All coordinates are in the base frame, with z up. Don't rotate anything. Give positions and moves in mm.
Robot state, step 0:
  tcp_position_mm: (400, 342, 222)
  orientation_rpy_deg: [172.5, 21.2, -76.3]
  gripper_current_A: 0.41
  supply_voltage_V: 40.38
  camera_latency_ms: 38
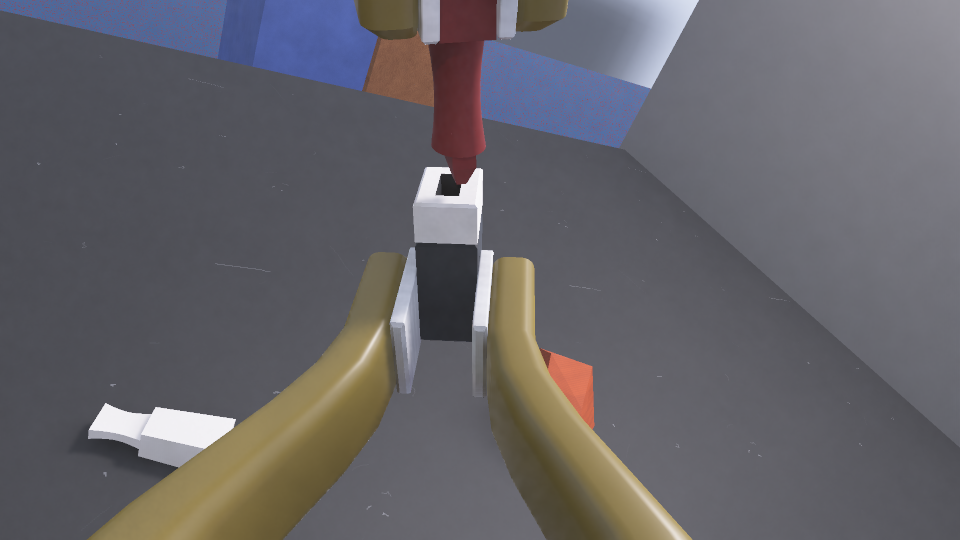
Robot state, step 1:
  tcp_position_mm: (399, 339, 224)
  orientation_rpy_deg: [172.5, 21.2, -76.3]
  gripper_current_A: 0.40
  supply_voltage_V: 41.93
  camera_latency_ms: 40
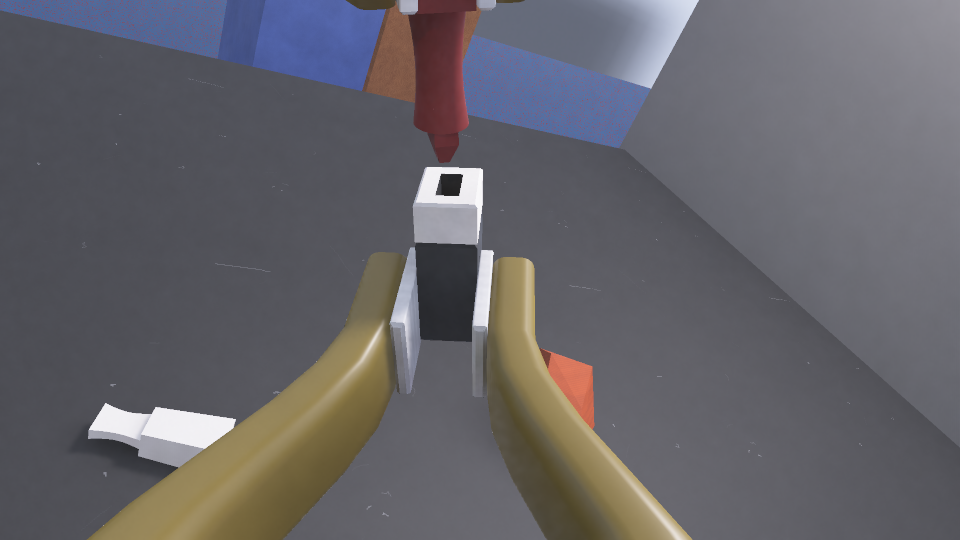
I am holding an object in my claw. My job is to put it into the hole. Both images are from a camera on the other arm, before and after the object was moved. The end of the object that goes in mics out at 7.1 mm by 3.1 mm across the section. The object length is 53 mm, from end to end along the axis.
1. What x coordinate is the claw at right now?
399
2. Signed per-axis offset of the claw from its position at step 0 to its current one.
(-1, -3, 2)
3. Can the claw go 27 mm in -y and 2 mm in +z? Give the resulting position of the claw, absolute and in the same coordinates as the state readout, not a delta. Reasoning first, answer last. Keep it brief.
Now at (399, 339, 224)
Move by (0, -27, 2)
x: 399 + 0 = 399
y: 339 - 27 = 312
z: 224 + 2 = 226
Answer: (399, 312, 226)
